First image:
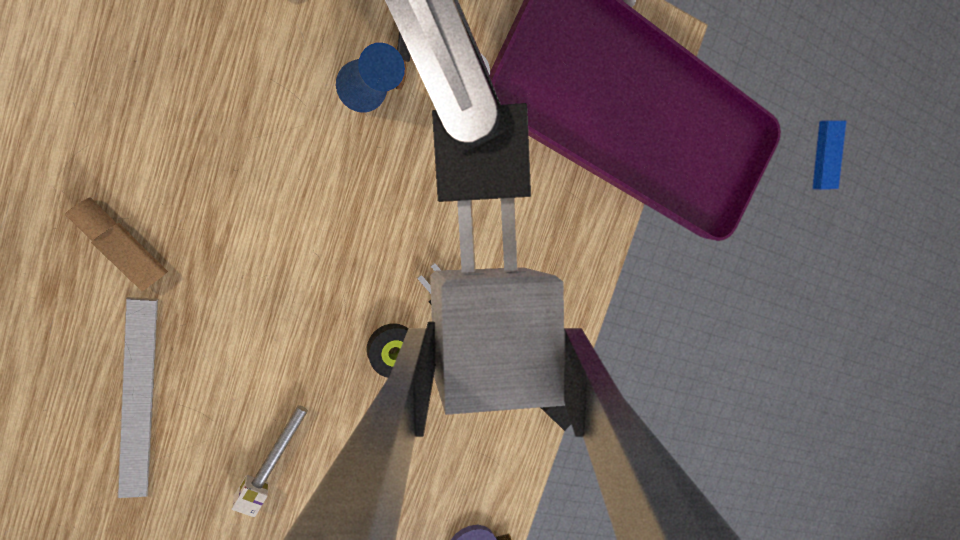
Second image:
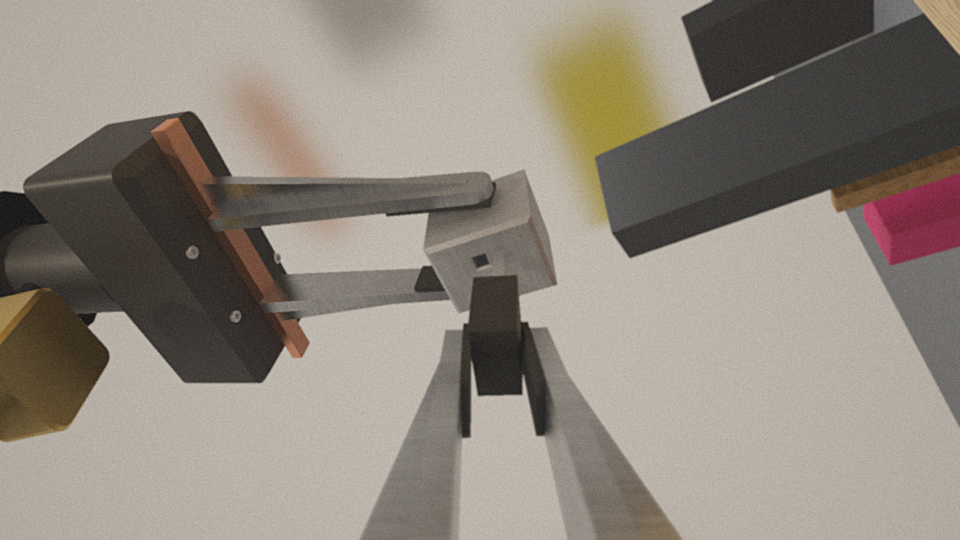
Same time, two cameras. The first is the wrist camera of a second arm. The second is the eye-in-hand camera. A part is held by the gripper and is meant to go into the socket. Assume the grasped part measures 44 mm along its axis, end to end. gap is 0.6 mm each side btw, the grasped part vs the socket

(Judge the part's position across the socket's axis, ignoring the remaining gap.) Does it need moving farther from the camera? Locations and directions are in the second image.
Yes.

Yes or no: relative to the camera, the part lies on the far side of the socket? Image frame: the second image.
No

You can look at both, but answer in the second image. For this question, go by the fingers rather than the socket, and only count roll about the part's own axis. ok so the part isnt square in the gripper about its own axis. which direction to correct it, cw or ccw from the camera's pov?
cw

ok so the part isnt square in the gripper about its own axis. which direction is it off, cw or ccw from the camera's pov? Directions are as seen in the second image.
ccw

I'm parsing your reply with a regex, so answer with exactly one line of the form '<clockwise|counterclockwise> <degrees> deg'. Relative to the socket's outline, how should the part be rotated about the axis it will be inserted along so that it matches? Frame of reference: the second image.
counterclockwise 15 deg

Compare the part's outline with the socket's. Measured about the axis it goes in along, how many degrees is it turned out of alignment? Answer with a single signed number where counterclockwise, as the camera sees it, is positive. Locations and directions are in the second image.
-15 degrees

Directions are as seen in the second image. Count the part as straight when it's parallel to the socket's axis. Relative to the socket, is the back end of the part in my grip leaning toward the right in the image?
No

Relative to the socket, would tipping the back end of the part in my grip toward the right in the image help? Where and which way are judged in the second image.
Yes

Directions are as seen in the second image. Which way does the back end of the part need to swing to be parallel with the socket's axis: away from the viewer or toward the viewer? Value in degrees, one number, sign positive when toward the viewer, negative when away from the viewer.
-1
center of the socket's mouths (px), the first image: (496, 273)
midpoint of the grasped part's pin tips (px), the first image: (489, 270)
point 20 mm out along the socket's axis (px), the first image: (494, 199)
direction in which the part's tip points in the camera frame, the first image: [0.06, 0.99, 0.12]
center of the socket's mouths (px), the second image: (487, 275)
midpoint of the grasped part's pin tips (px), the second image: (500, 269)
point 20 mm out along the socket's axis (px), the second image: (487, 314)
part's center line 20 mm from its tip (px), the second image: (499, 308)
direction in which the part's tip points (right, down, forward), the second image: [0.07, -0.59, 0.80]
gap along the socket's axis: 0 mm
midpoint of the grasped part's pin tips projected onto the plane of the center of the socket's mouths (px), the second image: (500, 268)
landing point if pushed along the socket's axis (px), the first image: (489, 272)
